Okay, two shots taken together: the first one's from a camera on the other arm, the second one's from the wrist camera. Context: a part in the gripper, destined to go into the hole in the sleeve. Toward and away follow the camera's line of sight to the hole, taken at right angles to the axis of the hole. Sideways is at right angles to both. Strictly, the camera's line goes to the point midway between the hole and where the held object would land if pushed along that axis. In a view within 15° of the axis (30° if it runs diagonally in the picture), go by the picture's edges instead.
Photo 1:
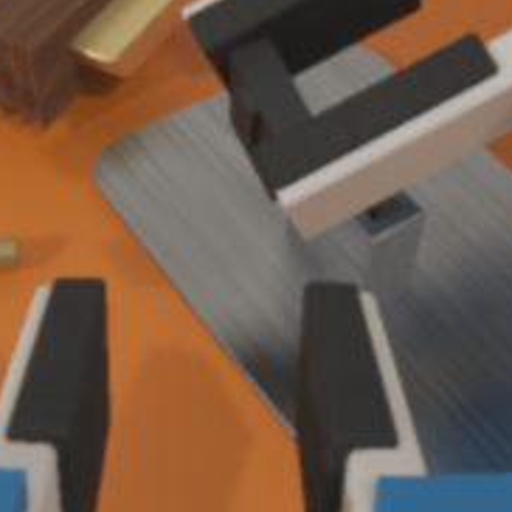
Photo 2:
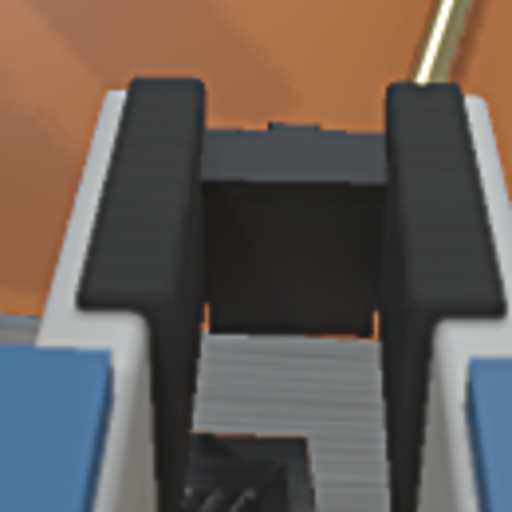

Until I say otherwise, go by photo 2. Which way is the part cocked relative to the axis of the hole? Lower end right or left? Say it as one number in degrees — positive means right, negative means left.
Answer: 19
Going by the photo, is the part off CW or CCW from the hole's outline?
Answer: It's off 9° CW.
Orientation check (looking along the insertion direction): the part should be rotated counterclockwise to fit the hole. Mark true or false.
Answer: True
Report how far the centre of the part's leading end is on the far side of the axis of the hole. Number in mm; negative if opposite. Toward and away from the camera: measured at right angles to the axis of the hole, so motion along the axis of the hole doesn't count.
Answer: 15.2
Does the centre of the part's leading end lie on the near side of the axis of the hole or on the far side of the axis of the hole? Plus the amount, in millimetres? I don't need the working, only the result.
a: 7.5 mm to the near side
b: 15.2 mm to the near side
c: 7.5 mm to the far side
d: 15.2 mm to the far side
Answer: d
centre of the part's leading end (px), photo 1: [266, 155]
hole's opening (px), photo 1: [358, 184]
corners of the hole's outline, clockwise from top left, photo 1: [315, 162], [343, 148], [402, 206], [374, 222]
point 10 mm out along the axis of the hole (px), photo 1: [365, 139]
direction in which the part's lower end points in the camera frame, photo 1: [0.02, 0.36, 0.93]
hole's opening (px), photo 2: [207, 486]
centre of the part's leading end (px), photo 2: [291, 315]
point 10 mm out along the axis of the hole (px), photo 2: [238, 442]
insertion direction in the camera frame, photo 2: [-0.31, 0.65, 0.69]
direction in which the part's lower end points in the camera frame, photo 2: [-0.01, 0.79, 0.62]
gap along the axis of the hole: 8.5 mm
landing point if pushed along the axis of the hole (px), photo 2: [263, 357]
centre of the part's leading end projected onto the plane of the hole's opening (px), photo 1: [264, 193]
